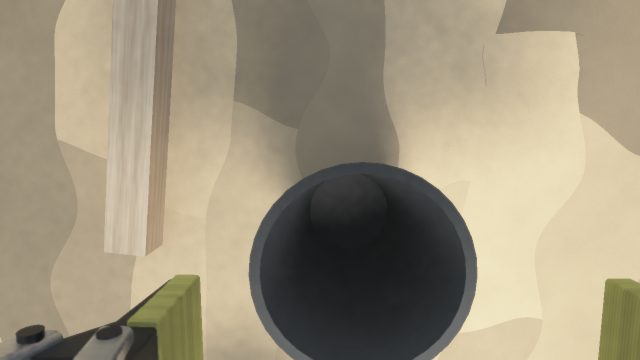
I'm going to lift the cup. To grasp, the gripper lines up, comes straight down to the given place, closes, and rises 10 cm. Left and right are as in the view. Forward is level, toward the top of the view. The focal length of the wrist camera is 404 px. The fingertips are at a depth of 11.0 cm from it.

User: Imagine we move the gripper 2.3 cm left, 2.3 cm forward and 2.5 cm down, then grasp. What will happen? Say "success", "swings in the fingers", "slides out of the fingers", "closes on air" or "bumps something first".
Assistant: success

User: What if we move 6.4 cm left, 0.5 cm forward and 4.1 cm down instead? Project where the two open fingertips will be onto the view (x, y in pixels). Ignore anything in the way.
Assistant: (70, 255) and (354, 257)

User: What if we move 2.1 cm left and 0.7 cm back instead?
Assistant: (128, 343) and (519, 348)

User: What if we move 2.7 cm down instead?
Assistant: (227, 283) and (547, 286)
